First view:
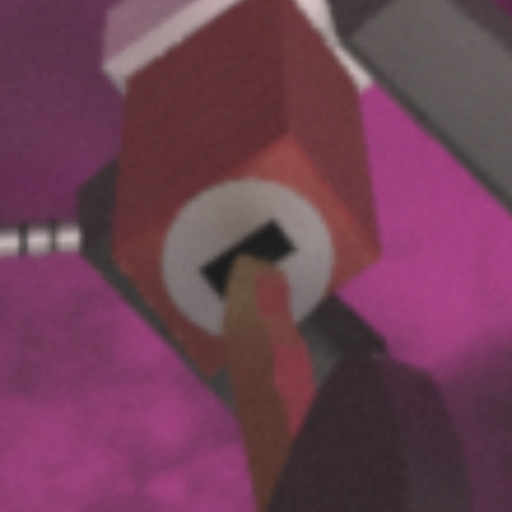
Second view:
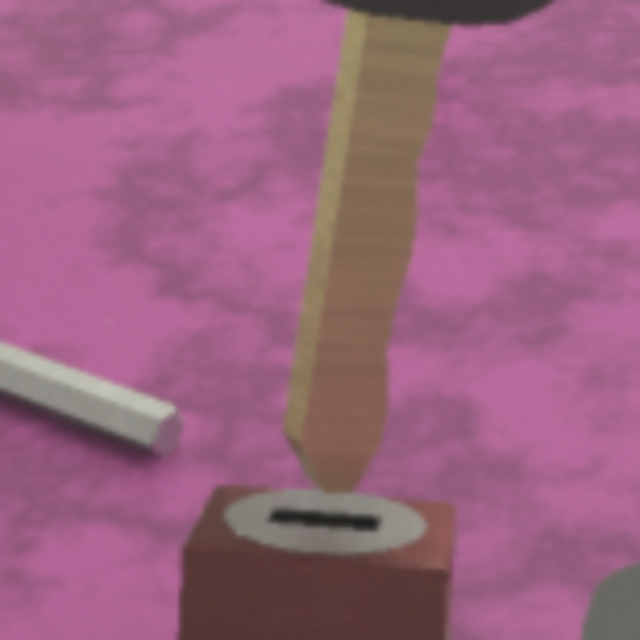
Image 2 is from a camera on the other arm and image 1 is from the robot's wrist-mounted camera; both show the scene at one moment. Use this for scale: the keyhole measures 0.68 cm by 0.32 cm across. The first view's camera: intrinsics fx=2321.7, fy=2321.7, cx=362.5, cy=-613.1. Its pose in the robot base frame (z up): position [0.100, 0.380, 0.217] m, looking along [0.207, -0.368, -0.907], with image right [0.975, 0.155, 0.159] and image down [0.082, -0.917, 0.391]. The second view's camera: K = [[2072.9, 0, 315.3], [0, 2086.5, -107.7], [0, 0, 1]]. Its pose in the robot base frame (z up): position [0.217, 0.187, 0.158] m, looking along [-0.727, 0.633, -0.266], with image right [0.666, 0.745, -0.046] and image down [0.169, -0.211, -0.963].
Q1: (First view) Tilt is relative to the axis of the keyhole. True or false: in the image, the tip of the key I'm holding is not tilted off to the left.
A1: False

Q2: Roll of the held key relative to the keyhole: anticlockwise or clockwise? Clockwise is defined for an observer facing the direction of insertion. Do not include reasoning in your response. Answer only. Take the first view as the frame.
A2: Anticlockwise

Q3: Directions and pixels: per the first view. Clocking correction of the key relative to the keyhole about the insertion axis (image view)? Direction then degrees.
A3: CW 32 deg

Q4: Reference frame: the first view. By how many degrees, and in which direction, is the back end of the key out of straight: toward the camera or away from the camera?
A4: 3°, toward the camera

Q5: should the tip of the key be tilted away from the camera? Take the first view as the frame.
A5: no

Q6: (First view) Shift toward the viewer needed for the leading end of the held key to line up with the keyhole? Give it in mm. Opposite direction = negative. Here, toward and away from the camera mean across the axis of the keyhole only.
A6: -0.1
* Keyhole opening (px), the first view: (247, 259)
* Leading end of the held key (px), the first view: (250, 273)
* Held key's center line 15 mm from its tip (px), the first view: (274, 379)
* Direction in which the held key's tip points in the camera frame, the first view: [-0.15, -0.08, 0.98]
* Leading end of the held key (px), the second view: (329, 485)
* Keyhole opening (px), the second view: (324, 520)
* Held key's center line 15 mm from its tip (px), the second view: (367, 241)
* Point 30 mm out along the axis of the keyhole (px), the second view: (349, 25)
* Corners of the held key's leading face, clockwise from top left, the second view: (306, 478), (333, 478), (353, 493), (325, 493)
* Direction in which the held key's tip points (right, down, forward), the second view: [-0.15, 0.99, 0.02]
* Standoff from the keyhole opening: 2.1 mm
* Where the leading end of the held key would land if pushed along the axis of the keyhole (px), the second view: (328, 520)
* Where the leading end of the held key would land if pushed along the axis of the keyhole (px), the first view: (250, 258)
